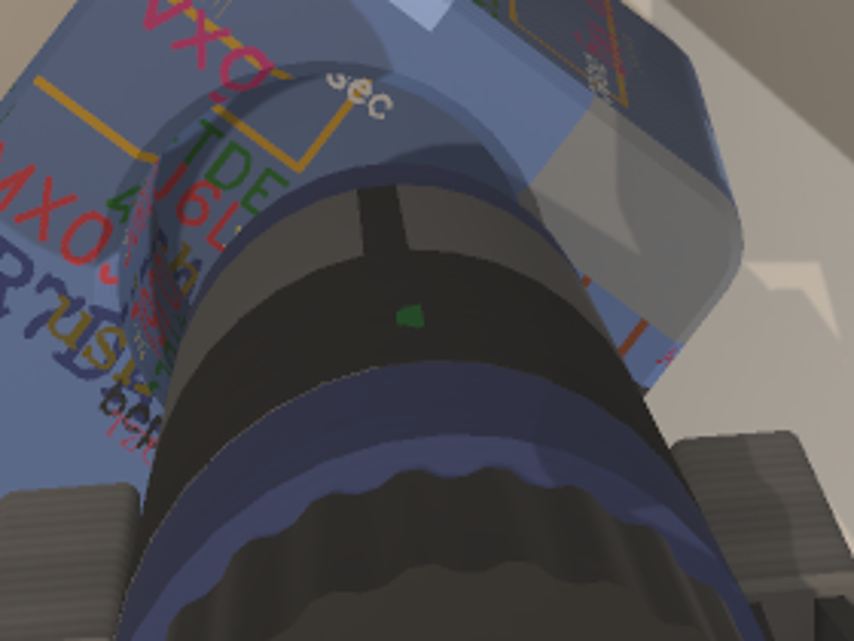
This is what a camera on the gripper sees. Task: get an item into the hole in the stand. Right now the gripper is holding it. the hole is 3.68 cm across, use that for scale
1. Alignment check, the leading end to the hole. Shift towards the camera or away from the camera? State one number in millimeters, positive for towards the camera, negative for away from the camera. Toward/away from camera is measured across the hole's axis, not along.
+0.3
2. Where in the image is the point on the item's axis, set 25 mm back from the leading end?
(403, 477)
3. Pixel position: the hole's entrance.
(324, 287)
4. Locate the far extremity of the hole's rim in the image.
(289, 490)
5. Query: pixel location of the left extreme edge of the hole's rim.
(116, 254)
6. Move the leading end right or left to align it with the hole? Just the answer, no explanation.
left
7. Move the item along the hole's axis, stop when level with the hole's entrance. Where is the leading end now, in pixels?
(398, 303)
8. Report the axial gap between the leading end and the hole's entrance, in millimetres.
14.4
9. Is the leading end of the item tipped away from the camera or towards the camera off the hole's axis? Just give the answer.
away
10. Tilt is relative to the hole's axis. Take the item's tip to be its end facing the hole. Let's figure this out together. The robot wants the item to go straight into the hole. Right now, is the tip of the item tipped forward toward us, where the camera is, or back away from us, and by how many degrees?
Back away from us, 9 degrees.
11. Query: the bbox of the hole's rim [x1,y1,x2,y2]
[113, 80, 533, 492]
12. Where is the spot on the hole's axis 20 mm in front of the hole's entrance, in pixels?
(302, 387)
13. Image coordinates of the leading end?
(389, 374)
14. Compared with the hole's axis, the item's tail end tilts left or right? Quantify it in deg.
4 degrees right
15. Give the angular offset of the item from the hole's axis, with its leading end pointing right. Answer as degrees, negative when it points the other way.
-4
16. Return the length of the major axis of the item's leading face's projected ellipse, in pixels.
388
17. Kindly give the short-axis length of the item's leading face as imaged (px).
366
